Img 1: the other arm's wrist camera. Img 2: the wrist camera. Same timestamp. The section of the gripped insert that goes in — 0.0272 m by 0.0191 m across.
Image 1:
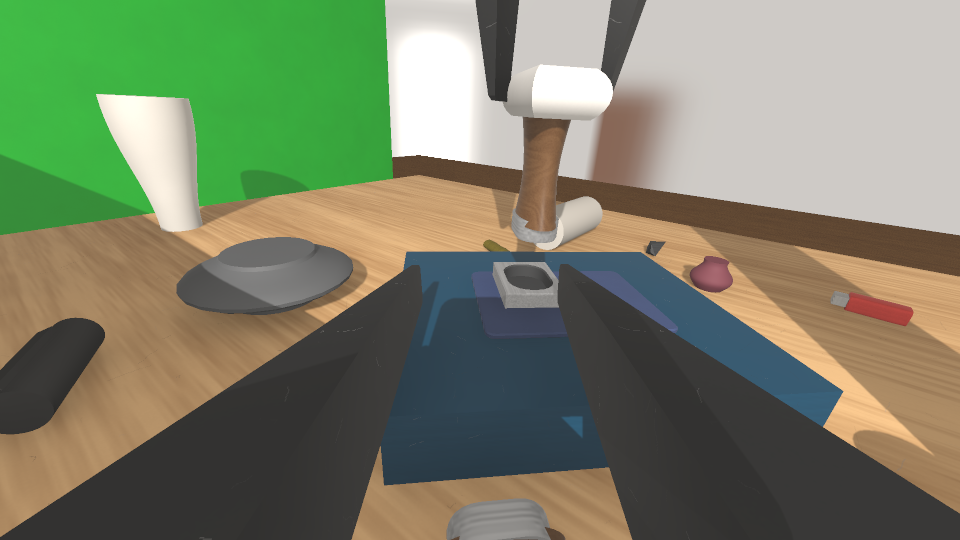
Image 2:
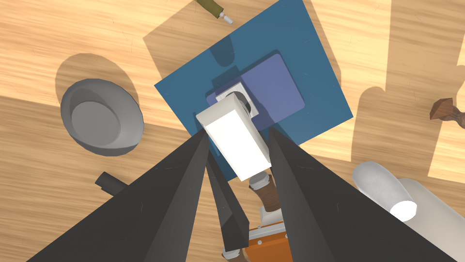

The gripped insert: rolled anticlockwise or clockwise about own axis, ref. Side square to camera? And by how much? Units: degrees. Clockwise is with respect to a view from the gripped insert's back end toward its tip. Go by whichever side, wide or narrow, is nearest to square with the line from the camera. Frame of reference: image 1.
Anticlockwise, 16.6°
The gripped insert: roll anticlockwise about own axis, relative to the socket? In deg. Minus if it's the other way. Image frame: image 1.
0.0
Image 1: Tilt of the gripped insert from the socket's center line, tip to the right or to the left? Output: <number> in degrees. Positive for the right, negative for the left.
0.0
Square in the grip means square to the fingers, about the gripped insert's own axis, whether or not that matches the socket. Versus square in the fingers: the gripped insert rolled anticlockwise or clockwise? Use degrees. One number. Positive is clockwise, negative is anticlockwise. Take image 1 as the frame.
-30.8
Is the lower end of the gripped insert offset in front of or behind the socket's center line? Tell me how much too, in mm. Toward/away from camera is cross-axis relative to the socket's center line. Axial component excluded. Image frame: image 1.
In front, 0.7 mm
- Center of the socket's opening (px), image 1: (527, 276)
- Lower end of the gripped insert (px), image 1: (532, 234)
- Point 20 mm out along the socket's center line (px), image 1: (531, 239)
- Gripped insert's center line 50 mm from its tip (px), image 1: (545, 123)
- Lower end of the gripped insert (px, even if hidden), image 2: (237, 113)
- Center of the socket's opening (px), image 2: (237, 105)
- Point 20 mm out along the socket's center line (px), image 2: (237, 111)
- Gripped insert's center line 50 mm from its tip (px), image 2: (237, 133)
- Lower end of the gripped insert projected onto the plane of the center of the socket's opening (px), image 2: (237, 106)
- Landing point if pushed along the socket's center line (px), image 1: (527, 276)
